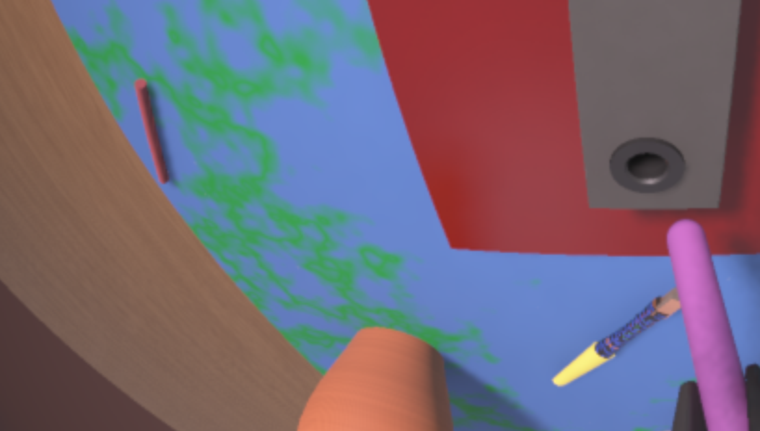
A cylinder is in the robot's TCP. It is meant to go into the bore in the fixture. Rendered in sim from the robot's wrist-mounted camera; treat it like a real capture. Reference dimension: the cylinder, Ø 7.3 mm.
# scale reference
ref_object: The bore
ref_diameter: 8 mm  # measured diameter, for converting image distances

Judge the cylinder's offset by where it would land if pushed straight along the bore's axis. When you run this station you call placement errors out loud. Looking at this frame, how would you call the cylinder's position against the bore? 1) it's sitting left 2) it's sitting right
2
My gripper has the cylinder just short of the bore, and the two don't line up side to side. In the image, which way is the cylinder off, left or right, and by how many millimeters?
Right, 6.8 mm
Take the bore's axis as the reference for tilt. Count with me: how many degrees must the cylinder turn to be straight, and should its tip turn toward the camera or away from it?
3 degrees, toward the camera.
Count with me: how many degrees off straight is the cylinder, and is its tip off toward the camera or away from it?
3 degrees, away from the camera.
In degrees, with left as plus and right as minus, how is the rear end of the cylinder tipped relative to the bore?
-8°
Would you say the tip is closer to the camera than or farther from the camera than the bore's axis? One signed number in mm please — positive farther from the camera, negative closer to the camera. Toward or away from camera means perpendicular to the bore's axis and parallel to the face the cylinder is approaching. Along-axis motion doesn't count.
3.6
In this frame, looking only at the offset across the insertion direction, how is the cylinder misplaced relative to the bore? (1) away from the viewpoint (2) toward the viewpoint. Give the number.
1
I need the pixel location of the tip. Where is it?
(682, 224)
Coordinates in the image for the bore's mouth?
(647, 168)
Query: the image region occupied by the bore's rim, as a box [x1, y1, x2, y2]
[627, 155, 666, 181]
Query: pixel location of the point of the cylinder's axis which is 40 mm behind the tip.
(729, 414)
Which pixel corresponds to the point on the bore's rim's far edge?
(647, 181)
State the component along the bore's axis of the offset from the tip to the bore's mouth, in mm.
11.7 mm
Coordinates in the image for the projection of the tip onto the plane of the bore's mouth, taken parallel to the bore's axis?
(680, 179)
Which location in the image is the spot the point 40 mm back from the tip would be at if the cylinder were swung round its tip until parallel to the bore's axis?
(692, 422)
